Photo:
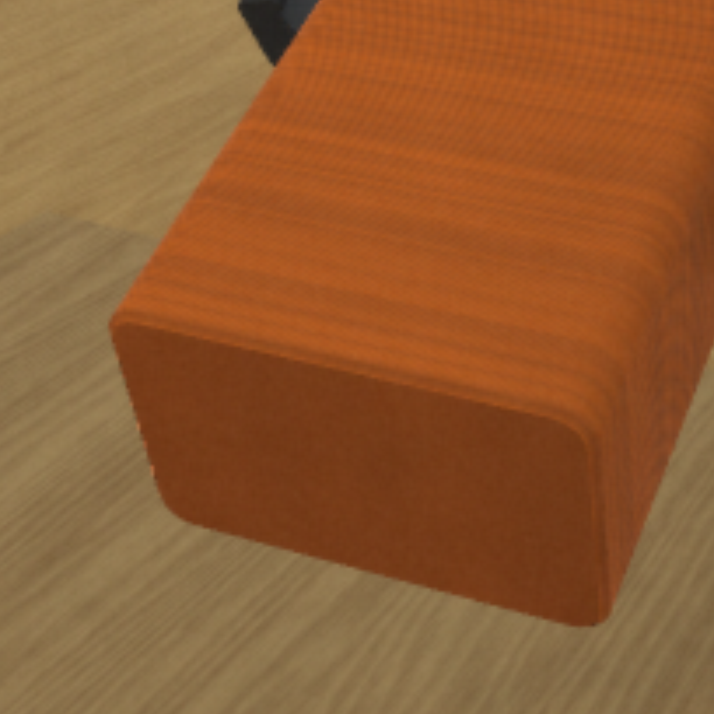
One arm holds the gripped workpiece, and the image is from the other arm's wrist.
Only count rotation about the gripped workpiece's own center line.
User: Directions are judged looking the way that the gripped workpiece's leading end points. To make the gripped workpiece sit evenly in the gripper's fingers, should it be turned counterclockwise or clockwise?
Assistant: Clockwise
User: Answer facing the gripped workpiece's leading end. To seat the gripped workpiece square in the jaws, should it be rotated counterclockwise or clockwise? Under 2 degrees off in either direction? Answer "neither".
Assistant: Counterclockwise
